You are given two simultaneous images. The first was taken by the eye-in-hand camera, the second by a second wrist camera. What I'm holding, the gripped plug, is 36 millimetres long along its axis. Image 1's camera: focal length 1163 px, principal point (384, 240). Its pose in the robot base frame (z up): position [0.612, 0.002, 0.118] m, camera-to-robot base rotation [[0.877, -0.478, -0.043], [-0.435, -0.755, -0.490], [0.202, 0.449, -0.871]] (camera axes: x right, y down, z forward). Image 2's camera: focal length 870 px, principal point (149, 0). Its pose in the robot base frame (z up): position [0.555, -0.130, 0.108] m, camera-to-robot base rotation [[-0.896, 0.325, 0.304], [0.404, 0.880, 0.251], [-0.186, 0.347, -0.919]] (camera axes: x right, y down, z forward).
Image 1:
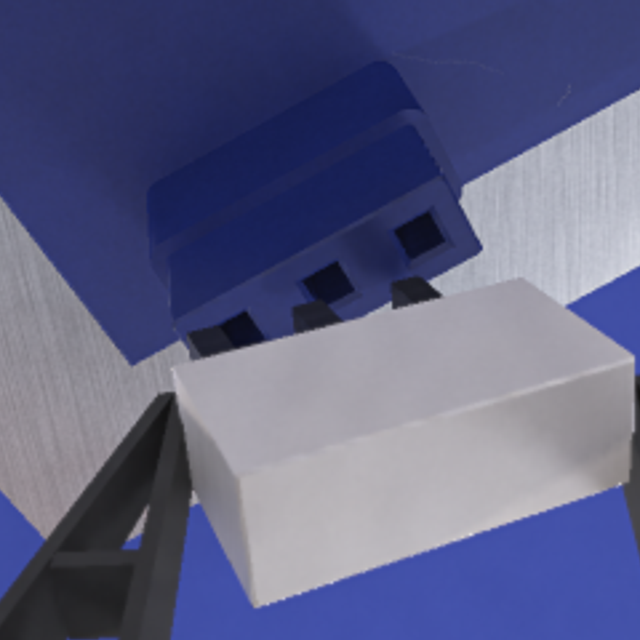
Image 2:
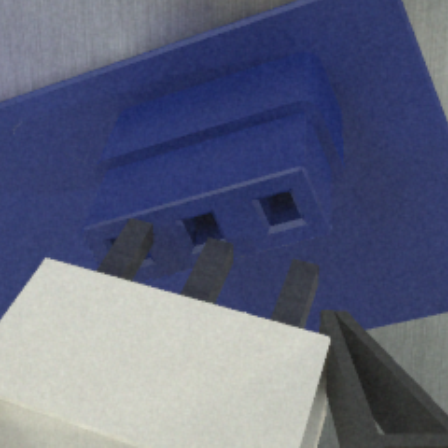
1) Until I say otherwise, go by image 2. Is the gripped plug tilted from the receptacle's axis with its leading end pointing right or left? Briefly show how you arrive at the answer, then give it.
Leading end at (220, 250)
30 mm back along its center line: (135, 427)
If it were straight, that would be at (190, 420)
The difference has a component of 52.3 px left
At about 9.16 px/mm, that's 52.3 / 9.16 = 5.7 mm
Its rear end leans asin(5.7 / 30) = 11° that way, so its leading end points right
So: right
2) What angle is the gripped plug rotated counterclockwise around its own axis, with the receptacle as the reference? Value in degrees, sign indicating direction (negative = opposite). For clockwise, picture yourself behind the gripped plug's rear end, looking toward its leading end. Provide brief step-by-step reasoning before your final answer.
Across its leading end, its midline runs from (130, 227) to (318, 275)
Matched to the receptacle, that would run from (139, 258) to (311, 241)
So it's rolled about 24° clockwise
So: -24
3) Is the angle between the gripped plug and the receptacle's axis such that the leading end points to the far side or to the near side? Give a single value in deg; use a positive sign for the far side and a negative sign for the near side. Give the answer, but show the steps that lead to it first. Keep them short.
Leading end at (220, 250)
30 mm back along its center line: (135, 427)
If it were straight, that would be at (190, 420)
The difference has a component of 26.4 px to the far side
At about 6.81 px/mm, that's 26.4 / 6.81 = 3.9 mm
Its rear end leans asin(3.9 / 30) = 7° that way, so its leading end points to the near side
So: -7
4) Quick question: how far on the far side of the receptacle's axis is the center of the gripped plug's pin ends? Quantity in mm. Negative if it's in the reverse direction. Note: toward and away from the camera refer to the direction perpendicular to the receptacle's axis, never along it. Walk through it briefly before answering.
Image 2: leading end at (220, 250), receptacle at (202, 232)
Image 1: leading end at (308, 317), receptacle at (329, 288)
Let g be the gap along the axis, d the offset away from image 2's camera, and s the offset to the right in image 2
s ≈ 3.1 mm
In image 2 it looks 1.8 mm out along the axis: 0.59 g + 0.81 d - 0.02 s = 1.8
In image 1 it looks 2.3 mm out along the axis: 0.51 g - 0.81 d - 0.3 s = 2.3
Solving: g = 4.6 mm, d = -1.1 mm
So: -1.1
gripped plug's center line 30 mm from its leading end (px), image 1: (421, 443)
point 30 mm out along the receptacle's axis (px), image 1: (381, 444)
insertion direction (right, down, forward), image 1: [-0.20, -0.45, 0.87]
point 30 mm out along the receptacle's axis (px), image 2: (167, 388)
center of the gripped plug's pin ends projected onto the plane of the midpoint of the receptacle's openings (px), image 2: (224, 230)
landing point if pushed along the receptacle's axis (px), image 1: (302, 297)
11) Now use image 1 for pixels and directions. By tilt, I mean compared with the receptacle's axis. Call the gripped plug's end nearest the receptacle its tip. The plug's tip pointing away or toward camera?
away
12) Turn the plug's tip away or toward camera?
toward
